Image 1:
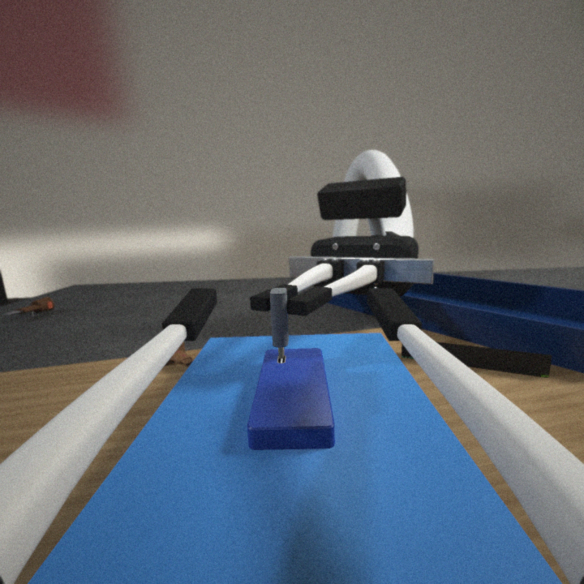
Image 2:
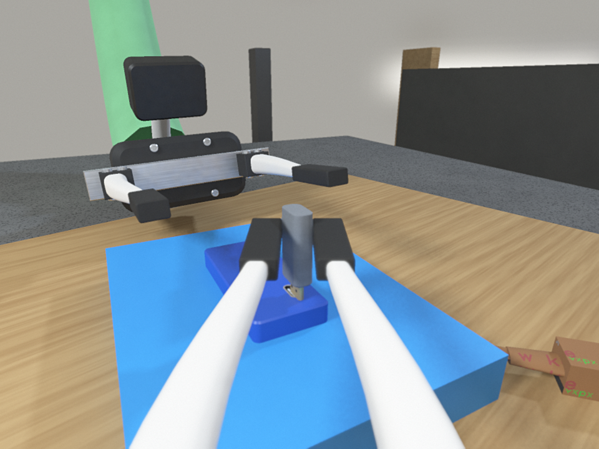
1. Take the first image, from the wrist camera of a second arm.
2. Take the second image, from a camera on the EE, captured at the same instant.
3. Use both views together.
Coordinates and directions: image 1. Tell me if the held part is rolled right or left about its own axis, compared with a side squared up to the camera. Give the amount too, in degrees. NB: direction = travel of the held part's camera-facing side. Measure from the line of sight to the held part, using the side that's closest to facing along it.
Hard to tell from this view: somewhere between 22° left and 7° right. A closer look or another angle would help.
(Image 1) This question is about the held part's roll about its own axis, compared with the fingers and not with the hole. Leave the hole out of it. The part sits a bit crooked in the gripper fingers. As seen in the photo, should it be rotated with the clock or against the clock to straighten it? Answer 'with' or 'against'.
with
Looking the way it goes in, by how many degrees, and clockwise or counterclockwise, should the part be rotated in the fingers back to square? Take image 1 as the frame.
It should be rotated 26° clockwise back to square.
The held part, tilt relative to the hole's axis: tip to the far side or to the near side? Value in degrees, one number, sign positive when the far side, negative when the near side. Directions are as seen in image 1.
0
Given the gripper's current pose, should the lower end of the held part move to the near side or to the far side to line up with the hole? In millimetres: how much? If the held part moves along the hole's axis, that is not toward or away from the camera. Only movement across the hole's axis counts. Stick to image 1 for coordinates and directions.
4 mm to the near side
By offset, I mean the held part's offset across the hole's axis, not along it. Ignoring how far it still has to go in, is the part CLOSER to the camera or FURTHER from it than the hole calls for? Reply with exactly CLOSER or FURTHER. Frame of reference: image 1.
FURTHER
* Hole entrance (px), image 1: (281, 359)
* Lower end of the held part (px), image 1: (281, 355)
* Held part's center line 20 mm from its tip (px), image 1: (279, 317)
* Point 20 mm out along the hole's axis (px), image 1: (279, 320)
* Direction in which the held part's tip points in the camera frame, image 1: [0.04, 0.97, 0.22]
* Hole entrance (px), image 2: (291, 290)
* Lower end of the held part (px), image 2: (297, 295)
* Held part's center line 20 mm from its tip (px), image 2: (297, 246)
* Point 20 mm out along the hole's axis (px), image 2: (291, 242)
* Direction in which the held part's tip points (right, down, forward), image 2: [0.00, 0.94, 0.35]
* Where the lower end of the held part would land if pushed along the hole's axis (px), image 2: (297, 295)
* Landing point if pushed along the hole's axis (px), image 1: (281, 355)
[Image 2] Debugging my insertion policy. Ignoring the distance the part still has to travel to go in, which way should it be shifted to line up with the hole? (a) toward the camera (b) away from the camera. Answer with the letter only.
b
